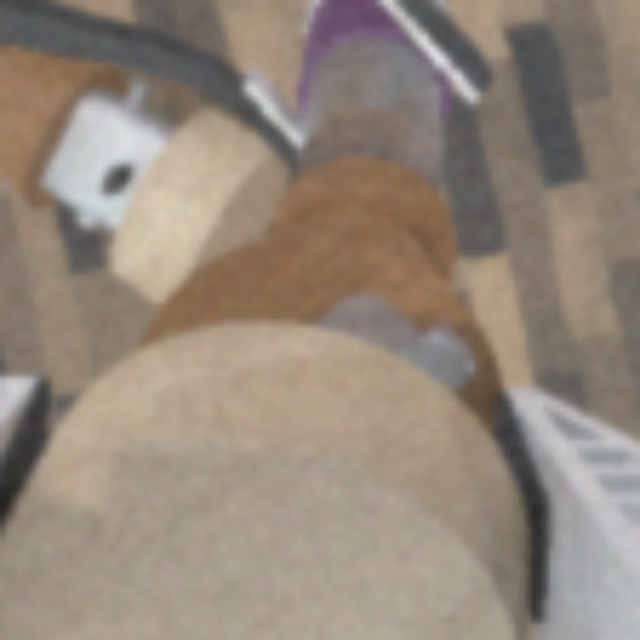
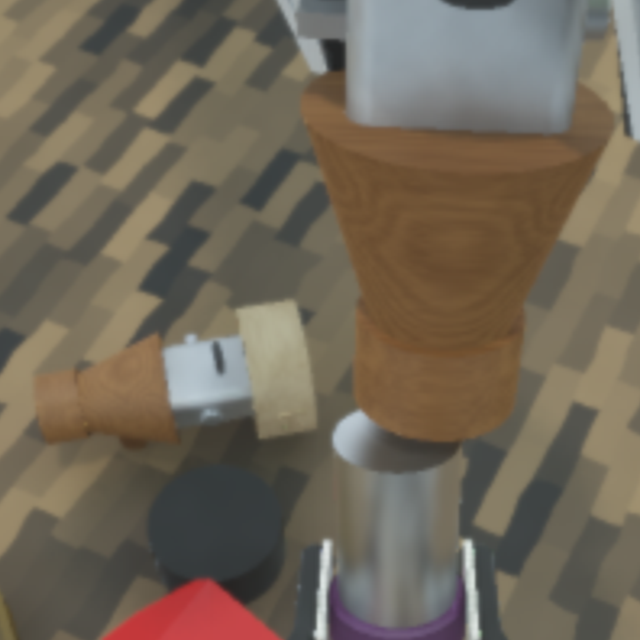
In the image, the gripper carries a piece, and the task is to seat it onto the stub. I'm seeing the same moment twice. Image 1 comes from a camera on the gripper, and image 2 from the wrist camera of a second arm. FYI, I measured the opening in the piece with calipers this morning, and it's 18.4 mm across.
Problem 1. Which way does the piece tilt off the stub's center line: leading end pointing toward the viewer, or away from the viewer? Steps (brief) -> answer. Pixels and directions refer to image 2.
If it were straight, the piece would be seen about 60° from end-on
It's seen about 55° from end-on
Its rear end leans 60 - 55 = 5° toward the viewer, so its leading end points away from the viewer
=> Away

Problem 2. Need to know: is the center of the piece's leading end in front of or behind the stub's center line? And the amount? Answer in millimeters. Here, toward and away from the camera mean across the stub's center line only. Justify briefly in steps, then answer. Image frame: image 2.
Image 2: leading end at (434, 394), stub at (397, 437)
Image 1: leading end at (363, 243), stub at (369, 176)
Let g be the gap along the axis, d the offset away from image 2's camera, and s the offset to the right in image 2
s ≈ 4.8 mm
In image 2 it looks 5.7 mm out along the axis: 0.84 g + 0.54 d - 0.01 s = 5.7
In image 1 it looks -0.3 mm across the axis (right is positive): 0.69 d - 0.73 s = -0.3
Solving: g = 3.9 mm, d = 4.6 mm
=> Behind, 4.6 mm

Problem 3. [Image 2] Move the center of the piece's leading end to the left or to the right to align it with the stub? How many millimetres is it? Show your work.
Leading end at (434, 394), stub at (397, 437)
Gap along the axis ≈ 3.8 mm
Pushed straight on, it lands at (434, 418)
Its miss has a component of 36.2 px to the right
Scale that way ≈ 7.5 px/mm
Offset = 36.2 / 7.5 = 4.8 mm
=> Left, 4.8 mm

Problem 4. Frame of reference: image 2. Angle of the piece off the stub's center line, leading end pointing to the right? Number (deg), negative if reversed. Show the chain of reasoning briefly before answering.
Leading end at (434, 394)
30 mm back along its center line: (451, 184)
If it were straight, that would be at (438, 176)
The difference has a component of 12.1 px to the right
At about 8.42 px/mm, that's 12.1 / 8.42 = 1.4 mm
Its rear end leans asin(1.4 / 30) = 3° that way, so its leading end points to the left
=> -3
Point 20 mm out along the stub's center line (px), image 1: (365, 249)
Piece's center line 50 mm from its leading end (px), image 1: (302, 463)
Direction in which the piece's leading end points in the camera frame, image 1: [0.09, -0.33, 0.94]
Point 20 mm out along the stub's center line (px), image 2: (397, 298)
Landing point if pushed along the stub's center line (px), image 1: (364, 229)
